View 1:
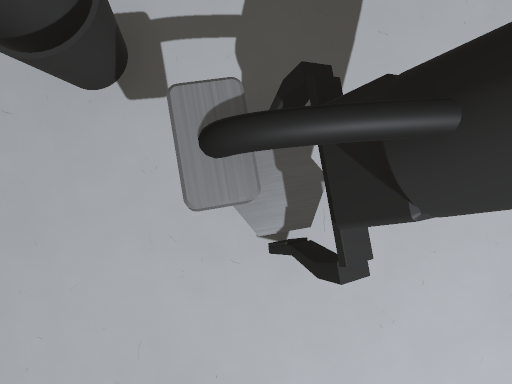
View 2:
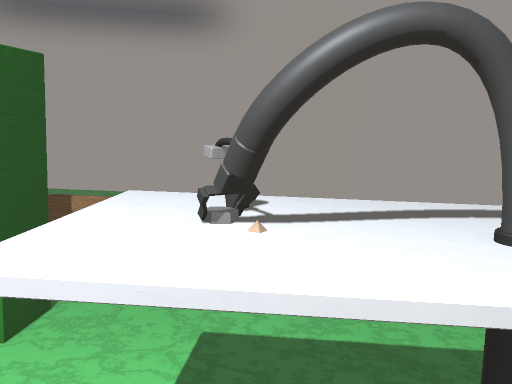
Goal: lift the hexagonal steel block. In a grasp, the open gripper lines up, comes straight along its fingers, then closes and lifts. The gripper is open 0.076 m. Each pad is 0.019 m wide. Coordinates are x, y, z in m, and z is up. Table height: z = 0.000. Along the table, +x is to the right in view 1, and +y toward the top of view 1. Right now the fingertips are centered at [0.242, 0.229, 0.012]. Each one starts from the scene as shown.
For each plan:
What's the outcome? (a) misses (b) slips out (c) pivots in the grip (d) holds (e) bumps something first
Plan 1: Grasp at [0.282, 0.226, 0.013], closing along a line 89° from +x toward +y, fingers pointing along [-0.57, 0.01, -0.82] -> b
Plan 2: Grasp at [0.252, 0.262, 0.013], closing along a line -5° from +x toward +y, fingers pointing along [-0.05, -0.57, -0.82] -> b
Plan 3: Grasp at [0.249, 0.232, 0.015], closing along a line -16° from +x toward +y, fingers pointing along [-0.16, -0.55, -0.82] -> d
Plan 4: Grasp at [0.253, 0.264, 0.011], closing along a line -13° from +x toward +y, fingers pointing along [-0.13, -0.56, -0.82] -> b
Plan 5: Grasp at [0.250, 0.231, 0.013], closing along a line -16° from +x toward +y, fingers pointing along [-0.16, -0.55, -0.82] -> d
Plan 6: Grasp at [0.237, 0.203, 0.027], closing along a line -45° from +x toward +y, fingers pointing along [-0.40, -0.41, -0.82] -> e
